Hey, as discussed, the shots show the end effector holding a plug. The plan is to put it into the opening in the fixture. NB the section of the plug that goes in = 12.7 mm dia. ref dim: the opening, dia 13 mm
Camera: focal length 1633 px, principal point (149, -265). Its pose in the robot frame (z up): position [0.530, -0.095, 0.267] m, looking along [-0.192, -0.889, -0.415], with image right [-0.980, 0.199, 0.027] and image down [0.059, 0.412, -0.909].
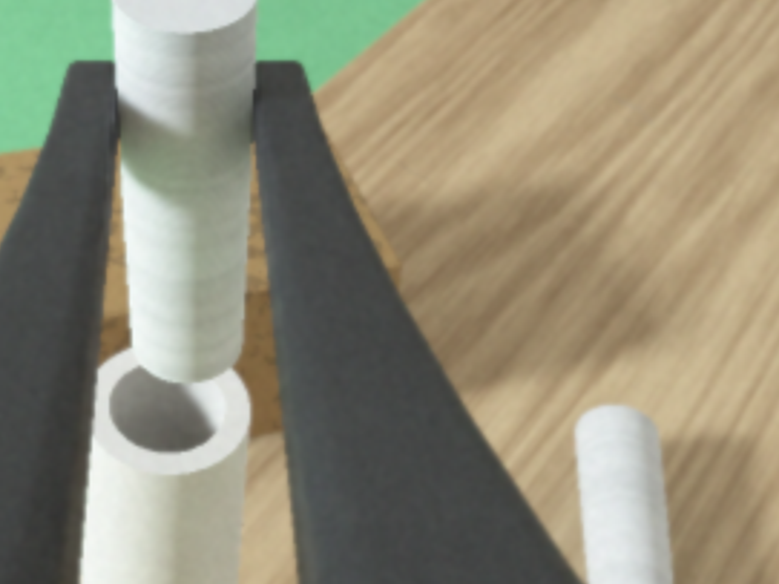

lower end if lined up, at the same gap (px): (171, 303)
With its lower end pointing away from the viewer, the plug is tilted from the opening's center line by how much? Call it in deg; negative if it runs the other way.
0
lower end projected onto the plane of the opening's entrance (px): (182, 444)
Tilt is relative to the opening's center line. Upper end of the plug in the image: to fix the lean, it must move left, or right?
right
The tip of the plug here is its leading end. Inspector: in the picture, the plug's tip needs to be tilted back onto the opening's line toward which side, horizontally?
Left
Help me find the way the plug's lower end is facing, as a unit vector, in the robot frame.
[-0.04, 0.01, -1.00]
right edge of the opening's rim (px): (225, 409)
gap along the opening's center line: 14.8 mm
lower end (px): (187, 340)
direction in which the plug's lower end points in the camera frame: [0.01, 0.91, 0.42]
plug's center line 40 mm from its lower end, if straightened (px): (202, 18)
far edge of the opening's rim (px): (169, 361)
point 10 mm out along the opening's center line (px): (169, 337)
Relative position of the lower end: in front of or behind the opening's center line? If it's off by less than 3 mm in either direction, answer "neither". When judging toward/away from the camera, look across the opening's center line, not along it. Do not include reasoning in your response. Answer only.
in front
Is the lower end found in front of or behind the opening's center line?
in front
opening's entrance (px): (167, 405)
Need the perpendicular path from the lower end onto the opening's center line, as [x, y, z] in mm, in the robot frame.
[0.5, -5.5, 0.0]
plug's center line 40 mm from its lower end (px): (185, 18)
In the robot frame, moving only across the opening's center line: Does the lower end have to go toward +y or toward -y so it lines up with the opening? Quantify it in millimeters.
-y, 5.5 mm
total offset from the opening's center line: 5.6 mm
